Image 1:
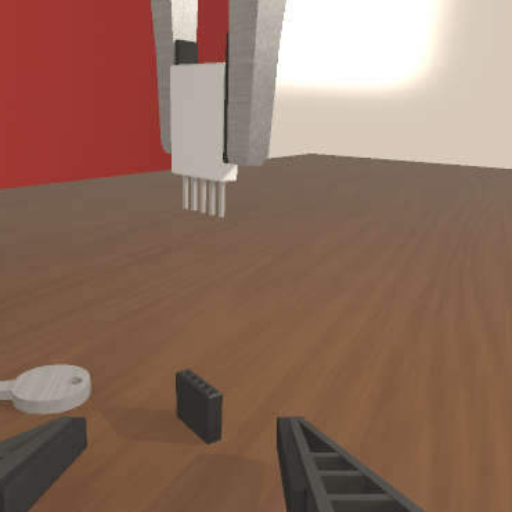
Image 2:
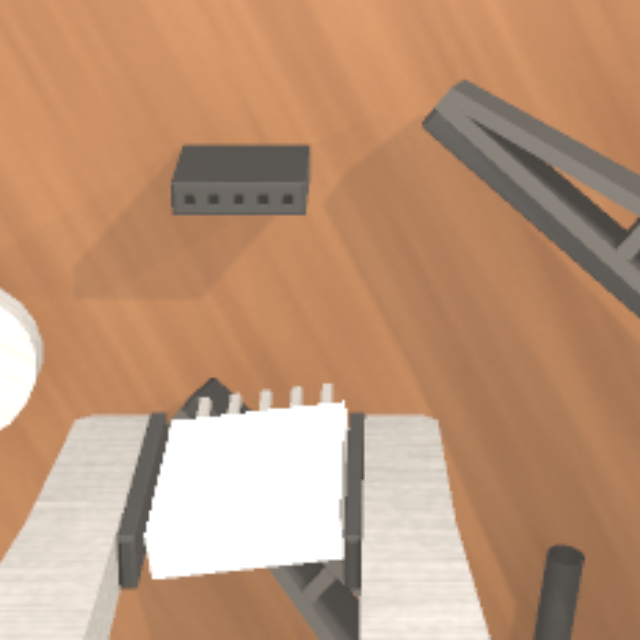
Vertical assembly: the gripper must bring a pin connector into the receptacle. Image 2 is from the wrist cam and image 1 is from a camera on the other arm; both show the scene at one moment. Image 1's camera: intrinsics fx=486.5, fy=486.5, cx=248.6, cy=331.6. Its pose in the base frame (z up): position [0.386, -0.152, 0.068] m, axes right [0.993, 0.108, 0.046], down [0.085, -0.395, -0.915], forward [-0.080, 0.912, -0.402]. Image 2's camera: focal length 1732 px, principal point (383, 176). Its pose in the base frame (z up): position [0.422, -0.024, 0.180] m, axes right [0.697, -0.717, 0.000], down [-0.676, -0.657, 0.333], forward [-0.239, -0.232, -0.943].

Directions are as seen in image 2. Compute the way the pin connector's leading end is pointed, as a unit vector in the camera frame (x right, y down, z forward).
[0.00, -0.33, 0.94]

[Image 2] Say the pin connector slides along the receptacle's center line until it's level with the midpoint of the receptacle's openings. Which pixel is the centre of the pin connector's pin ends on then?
(290, 224)

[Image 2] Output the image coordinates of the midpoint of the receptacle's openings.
(238, 200)

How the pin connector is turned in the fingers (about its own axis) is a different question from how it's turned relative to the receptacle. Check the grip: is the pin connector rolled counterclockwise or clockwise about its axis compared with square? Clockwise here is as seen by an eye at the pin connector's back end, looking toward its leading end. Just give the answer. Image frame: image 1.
Counterclockwise

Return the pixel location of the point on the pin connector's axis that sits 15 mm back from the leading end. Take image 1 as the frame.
(203, 123)

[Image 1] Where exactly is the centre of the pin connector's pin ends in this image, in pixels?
(202, 212)

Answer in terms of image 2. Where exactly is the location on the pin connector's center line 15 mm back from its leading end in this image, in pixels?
(253, 485)

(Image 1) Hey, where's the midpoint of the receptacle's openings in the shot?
(198, 381)

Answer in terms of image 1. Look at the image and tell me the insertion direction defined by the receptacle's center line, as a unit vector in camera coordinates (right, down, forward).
[-0.05, 0.91, 0.40]

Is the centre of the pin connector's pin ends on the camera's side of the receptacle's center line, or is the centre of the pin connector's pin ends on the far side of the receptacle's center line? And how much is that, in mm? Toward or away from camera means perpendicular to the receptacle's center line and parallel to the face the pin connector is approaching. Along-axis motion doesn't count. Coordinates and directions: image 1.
6 mm to the camera's side

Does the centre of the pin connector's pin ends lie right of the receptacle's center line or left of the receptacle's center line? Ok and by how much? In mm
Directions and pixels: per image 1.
1 mm right

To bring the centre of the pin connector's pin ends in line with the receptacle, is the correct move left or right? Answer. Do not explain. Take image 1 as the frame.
Left

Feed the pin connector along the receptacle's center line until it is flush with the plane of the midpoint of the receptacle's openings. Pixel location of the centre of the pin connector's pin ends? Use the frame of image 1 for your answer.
(201, 395)

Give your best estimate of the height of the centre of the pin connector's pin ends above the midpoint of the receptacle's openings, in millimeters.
39

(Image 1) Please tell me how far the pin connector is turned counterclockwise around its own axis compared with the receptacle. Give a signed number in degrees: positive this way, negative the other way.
7

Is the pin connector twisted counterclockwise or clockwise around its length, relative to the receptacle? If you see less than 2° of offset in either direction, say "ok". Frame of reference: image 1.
Counterclockwise

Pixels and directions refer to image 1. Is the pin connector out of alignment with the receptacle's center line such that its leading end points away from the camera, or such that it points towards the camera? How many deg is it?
0°

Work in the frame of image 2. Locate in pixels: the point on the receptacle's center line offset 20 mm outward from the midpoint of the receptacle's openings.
(220, 275)

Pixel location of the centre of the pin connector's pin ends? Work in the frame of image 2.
(266, 394)
